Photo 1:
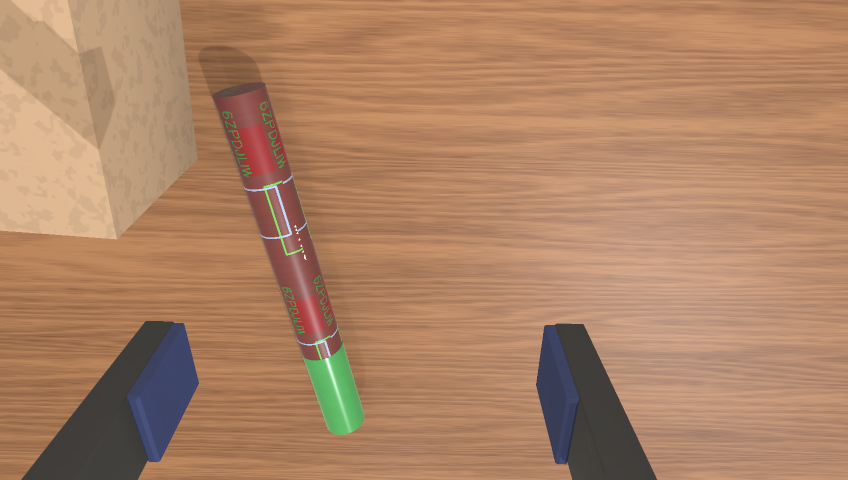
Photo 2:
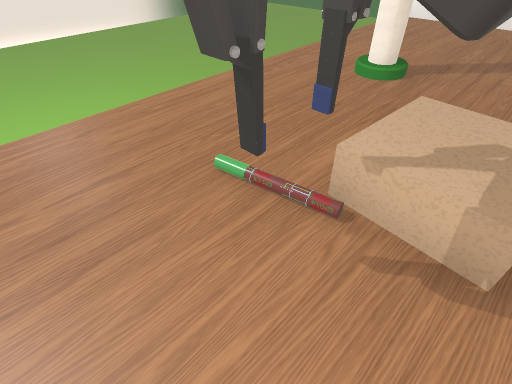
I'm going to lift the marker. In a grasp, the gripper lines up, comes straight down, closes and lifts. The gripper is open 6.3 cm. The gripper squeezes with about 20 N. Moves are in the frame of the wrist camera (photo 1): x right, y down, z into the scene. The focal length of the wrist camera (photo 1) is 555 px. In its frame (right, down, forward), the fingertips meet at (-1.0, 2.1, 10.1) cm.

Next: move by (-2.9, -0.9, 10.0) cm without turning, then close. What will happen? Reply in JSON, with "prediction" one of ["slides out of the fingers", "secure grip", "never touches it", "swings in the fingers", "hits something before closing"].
{"prediction": "secure grip"}

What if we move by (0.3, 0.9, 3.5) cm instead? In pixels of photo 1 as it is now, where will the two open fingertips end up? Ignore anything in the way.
(265, 362) and (523, 363)

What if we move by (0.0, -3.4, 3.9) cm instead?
(257, 187) and (507, 189)

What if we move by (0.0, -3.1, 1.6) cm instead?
(224, 191) and (523, 193)

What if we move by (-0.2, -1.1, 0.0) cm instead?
(182, 293) and (529, 296)

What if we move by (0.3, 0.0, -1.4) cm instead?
(177, 371) and (580, 373)

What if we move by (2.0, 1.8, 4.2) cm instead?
(336, 390) and (581, 391)

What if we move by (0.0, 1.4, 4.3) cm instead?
(262, 371) and (504, 372)
